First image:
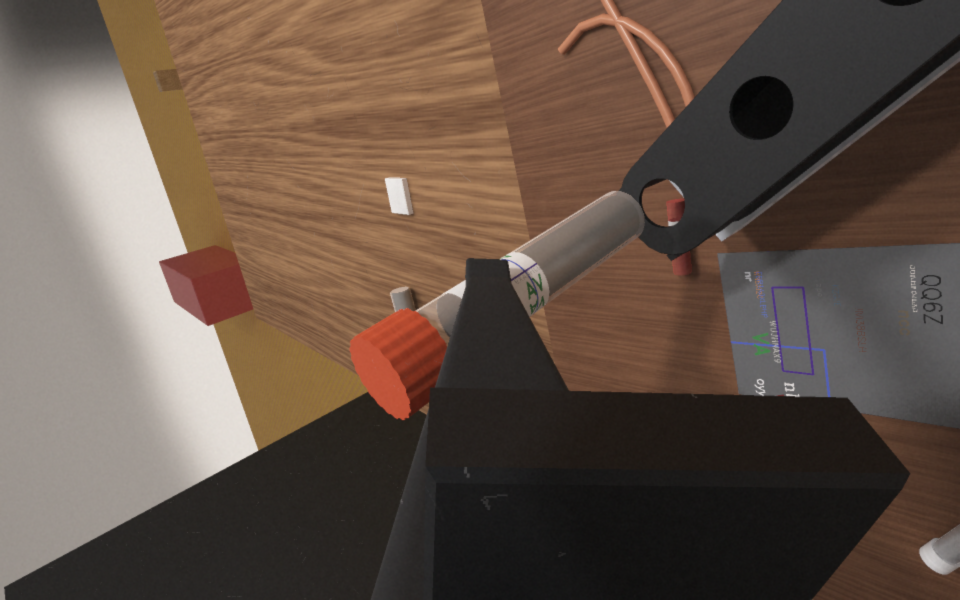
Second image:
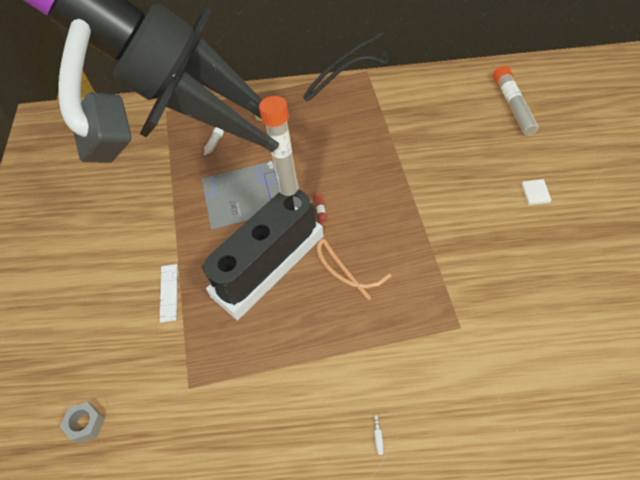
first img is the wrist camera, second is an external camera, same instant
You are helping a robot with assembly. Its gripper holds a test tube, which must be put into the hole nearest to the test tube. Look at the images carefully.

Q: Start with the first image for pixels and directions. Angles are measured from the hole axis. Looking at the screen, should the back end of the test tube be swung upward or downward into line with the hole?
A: upward
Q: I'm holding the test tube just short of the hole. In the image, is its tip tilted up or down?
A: Up
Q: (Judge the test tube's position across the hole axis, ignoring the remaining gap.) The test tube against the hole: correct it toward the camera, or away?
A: away
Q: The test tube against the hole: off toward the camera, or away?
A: toward the camera
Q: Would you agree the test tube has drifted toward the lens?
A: Yes
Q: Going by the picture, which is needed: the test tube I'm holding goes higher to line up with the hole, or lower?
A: lower
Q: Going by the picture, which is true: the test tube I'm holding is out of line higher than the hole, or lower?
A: higher
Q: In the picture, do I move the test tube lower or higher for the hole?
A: Move it lower in the picture.
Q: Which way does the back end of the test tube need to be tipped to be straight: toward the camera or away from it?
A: The back end needs to be tipped toward the camera.
